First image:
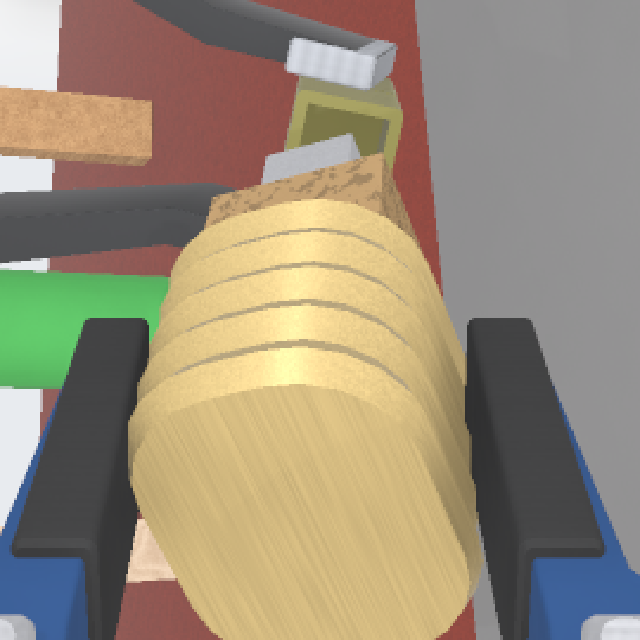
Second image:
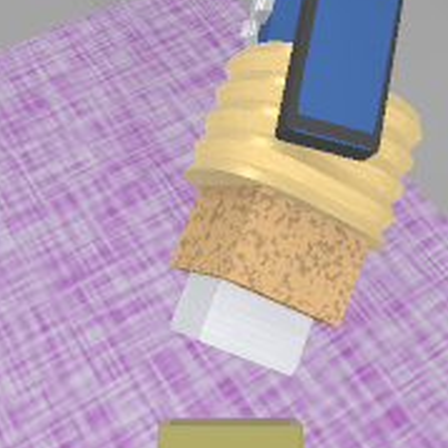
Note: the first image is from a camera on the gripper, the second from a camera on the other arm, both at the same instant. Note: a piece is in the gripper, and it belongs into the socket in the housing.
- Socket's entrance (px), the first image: [334, 180]
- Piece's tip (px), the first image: [335, 202]
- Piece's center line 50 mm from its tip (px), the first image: [306, 492]
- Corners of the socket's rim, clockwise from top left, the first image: [308, 103], [390, 119], [361, 258], [279, 241]
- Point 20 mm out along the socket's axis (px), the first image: [335, 217]
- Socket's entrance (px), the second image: [230, 421]
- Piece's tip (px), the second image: [230, 352]
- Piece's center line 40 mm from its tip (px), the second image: [302, 158]
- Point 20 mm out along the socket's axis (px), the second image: [230, 311]
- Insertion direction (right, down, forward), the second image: [0.00, 0.98, -0.21]
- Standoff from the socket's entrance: 12 mm
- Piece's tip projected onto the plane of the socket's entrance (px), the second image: [230, 421]
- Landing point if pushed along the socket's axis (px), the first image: [335, 181]
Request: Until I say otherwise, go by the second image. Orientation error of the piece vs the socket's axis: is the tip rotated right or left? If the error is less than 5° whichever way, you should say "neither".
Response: Left
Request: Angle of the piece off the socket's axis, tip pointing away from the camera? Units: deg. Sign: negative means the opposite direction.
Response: -0.3
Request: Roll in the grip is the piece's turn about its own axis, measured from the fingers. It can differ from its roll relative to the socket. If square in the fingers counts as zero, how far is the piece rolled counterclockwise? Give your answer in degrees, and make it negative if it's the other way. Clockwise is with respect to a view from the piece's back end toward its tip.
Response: 20.2
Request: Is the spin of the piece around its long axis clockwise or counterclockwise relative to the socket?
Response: Counterclockwise
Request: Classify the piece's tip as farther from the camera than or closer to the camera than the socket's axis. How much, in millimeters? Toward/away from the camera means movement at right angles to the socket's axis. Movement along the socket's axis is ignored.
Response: 0 mm
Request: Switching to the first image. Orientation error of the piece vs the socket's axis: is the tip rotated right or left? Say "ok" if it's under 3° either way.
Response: Right
